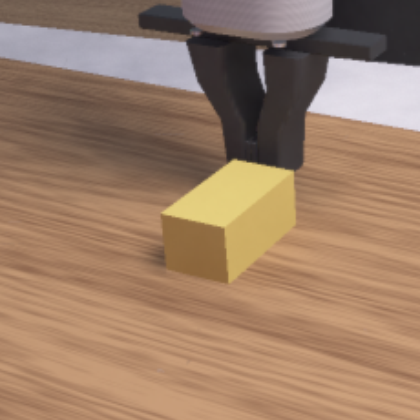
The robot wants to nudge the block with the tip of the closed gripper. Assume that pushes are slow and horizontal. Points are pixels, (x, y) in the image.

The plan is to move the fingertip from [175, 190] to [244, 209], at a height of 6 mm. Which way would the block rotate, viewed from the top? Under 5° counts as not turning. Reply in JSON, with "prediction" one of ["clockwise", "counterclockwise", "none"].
{"prediction": "clockwise"}

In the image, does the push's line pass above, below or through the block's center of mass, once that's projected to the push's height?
Above it

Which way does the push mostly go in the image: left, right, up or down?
right
